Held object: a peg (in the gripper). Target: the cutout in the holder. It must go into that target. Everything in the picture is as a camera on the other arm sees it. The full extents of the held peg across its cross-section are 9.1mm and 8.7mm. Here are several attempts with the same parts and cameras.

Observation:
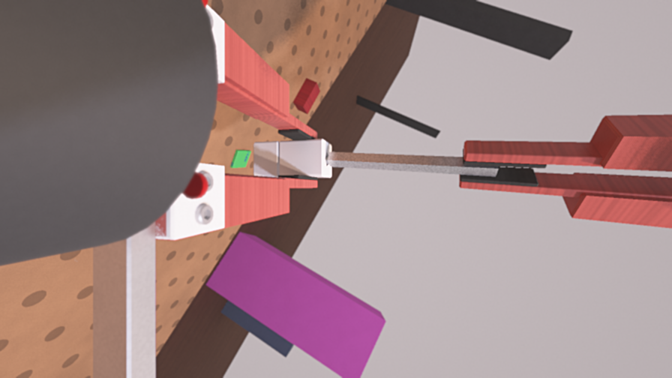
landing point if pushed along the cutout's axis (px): (326, 159)
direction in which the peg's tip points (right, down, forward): [-0.93, -0.09, 0.37]

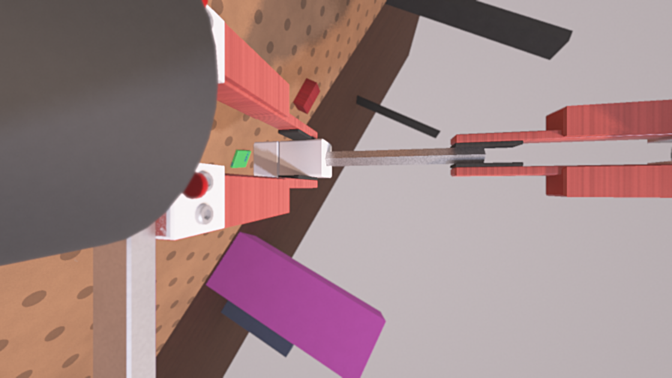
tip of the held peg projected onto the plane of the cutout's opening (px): (327, 159)
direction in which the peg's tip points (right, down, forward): [-0.97, 0.00, 0.23]

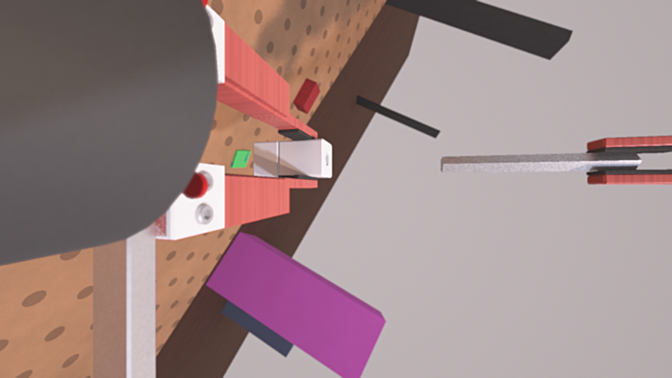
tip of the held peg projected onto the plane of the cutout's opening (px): (327, 166)
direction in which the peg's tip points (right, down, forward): [-0.97, 0.00, 0.23]

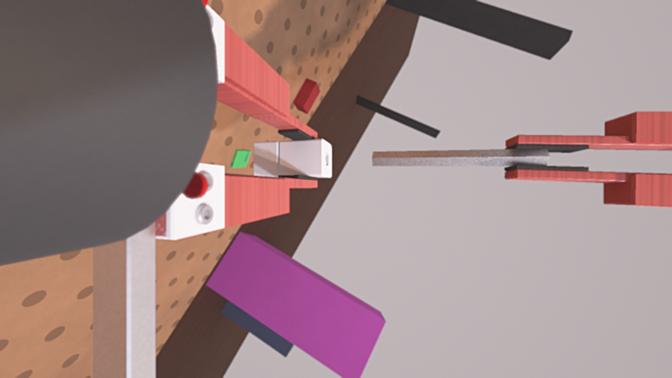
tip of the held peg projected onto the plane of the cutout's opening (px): (329, 160)
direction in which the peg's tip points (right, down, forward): [-0.95, -0.03, 0.31]

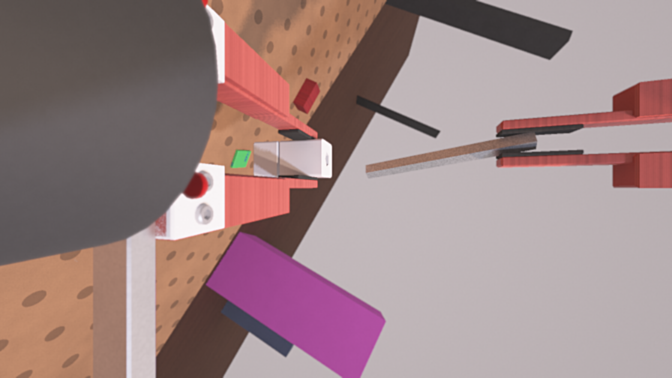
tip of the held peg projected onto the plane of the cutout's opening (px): (331, 171)
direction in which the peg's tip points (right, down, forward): [-0.89, 0.15, 0.42]

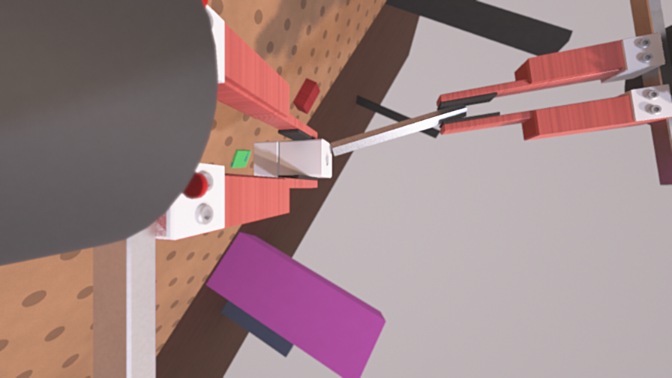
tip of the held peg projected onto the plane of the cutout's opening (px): (330, 149)
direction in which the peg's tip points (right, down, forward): [-0.96, 0.28, 0.03]

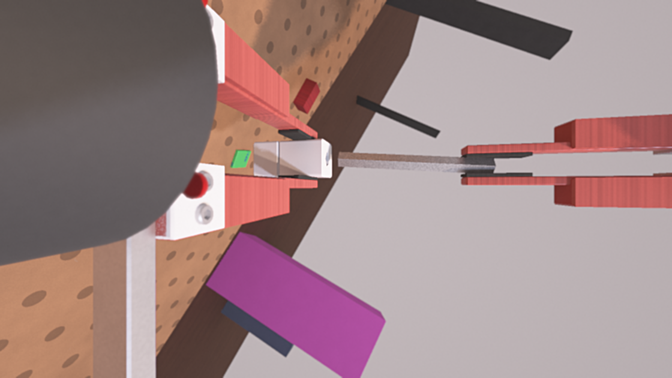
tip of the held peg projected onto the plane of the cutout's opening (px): (328, 159)
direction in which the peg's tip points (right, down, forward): [-0.98, -0.07, 0.18]

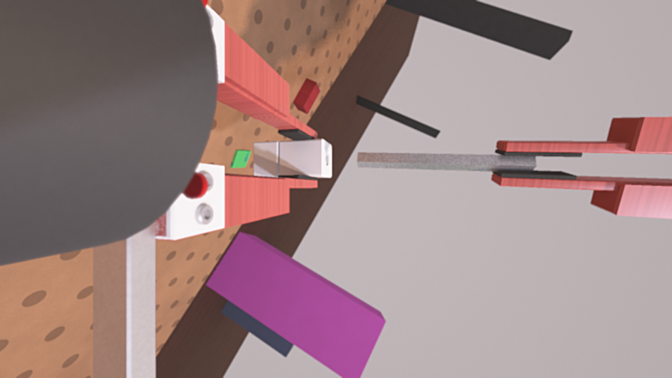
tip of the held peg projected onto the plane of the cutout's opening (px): (324, 160)
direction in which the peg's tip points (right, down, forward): [-0.97, -0.05, 0.22]
